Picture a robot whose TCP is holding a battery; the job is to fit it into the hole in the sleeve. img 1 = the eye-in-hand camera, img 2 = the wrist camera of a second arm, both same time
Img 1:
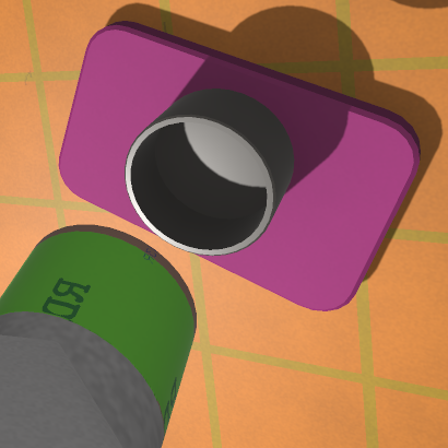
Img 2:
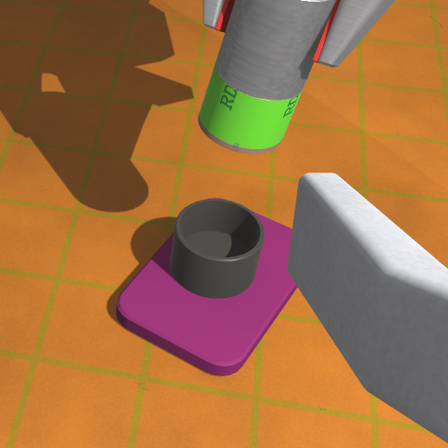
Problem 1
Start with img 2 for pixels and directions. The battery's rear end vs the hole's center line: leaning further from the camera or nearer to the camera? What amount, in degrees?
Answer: Further, 5 degrees

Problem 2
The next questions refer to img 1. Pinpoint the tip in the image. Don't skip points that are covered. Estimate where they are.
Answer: (107, 298)

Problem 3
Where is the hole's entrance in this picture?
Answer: (195, 187)

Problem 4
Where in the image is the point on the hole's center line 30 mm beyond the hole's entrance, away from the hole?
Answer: (140, 257)

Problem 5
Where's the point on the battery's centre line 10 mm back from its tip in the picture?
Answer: (85, 344)

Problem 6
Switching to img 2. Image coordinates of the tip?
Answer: (239, 128)

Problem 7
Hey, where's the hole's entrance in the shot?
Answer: (219, 228)

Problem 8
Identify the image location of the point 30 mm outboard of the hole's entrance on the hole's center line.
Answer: (233, 161)

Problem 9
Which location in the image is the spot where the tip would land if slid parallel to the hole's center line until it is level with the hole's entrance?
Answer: (219, 228)

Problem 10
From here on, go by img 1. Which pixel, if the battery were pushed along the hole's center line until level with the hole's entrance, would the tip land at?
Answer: (194, 186)

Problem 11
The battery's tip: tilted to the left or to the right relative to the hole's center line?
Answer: Left

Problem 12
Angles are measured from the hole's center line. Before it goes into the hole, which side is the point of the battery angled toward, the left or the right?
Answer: It's angled toward the left.

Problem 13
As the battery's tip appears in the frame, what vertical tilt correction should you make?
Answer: Tip tilted down
